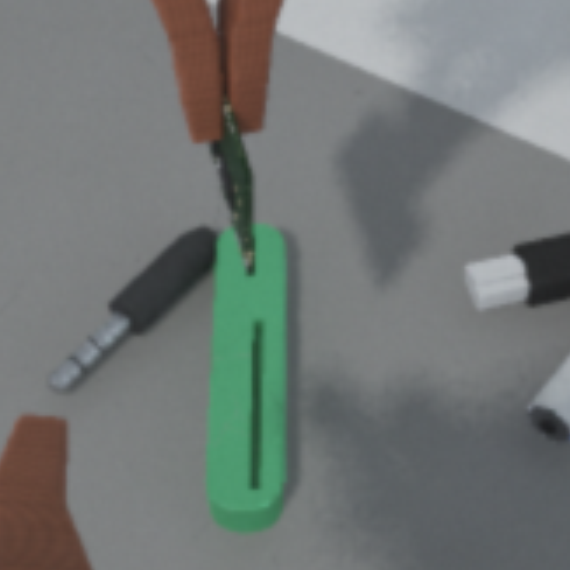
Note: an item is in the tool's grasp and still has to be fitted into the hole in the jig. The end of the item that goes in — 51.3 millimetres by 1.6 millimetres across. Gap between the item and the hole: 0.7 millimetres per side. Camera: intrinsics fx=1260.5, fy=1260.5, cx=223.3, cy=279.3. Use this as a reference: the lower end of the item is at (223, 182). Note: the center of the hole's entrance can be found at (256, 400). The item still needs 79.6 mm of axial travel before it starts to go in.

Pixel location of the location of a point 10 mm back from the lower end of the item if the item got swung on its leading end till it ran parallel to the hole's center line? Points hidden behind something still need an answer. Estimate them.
(219, 151)
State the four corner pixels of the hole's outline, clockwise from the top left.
(253, 319), (264, 319), (261, 488), (248, 488)
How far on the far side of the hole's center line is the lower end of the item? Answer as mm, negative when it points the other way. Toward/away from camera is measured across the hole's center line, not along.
7
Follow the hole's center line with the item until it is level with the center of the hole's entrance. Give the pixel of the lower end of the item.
(243, 378)
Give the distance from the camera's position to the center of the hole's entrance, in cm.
33.9 cm
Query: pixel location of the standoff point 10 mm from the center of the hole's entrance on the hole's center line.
(255, 379)
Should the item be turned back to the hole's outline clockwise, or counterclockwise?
clockwise
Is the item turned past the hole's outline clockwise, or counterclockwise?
counterclockwise
